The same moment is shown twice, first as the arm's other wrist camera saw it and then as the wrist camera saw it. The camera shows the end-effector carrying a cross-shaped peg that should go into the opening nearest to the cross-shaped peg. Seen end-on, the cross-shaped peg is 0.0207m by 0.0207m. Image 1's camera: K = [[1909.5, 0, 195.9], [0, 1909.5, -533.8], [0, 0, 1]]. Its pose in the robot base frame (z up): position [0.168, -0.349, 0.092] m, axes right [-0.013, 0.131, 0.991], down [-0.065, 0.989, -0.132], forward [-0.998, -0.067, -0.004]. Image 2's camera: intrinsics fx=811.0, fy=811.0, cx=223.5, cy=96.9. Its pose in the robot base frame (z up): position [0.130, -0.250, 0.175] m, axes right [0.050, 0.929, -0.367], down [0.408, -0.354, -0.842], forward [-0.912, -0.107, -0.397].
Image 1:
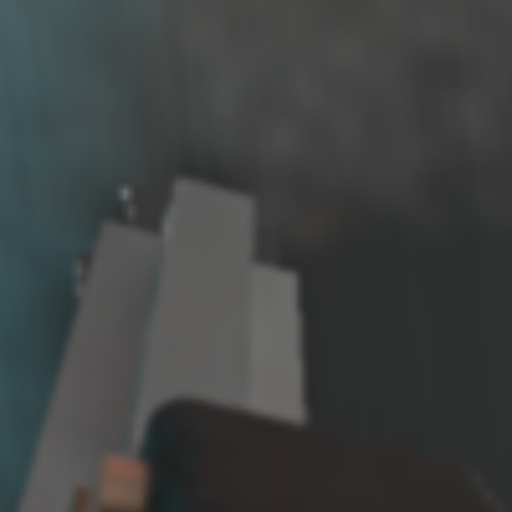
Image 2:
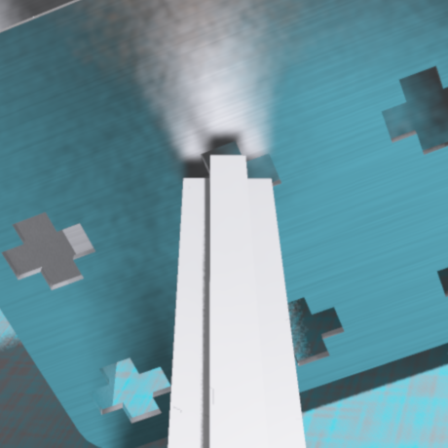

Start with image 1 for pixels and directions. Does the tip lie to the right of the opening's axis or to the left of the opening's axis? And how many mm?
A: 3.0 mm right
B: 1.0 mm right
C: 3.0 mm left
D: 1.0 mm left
B
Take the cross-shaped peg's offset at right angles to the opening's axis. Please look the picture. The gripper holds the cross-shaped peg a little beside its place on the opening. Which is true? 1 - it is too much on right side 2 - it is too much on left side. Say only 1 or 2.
1
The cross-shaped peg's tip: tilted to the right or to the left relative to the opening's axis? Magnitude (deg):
Right, 1 degree
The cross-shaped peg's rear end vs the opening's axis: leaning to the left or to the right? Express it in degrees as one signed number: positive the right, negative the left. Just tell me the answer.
-1
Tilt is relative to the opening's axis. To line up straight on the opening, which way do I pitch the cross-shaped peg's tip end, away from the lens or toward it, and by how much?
Toward the lens, 2°
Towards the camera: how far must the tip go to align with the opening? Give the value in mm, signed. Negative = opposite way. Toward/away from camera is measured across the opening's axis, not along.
-1.8
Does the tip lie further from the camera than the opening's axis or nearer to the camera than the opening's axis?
Nearer
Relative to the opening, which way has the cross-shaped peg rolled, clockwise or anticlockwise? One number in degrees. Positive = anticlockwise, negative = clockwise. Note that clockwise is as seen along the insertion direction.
-22
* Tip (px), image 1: [189, 286]
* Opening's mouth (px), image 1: [180, 285]
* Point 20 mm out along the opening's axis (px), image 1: [176, 360]
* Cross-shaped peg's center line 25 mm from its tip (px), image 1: [179, 374]
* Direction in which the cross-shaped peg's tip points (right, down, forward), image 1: [0.03, 0.11, 0.99]
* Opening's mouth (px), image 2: [234, 183]
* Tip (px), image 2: [227, 193]
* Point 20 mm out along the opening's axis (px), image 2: [239, 229]
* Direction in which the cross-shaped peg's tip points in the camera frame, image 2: [-0.01, -0.44, 0.90]
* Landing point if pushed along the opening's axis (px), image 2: [225, 181]
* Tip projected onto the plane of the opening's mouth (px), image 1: [190, 267]
